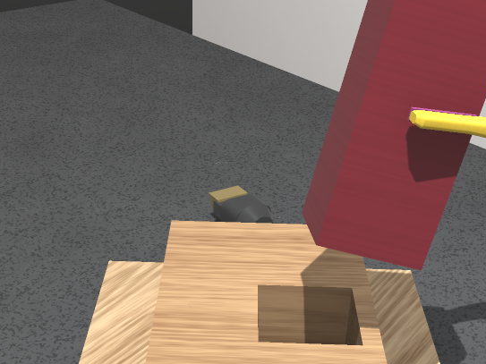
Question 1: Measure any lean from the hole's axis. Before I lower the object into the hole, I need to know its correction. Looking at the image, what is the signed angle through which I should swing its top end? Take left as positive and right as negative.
12°
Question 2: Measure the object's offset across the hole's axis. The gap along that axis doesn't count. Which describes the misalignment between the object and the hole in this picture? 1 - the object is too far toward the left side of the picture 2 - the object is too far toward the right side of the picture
2
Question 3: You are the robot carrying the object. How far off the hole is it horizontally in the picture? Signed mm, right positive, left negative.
+16.0 mm
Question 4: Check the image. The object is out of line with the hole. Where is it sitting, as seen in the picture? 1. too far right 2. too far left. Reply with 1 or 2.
1
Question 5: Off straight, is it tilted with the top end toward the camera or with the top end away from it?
Top away
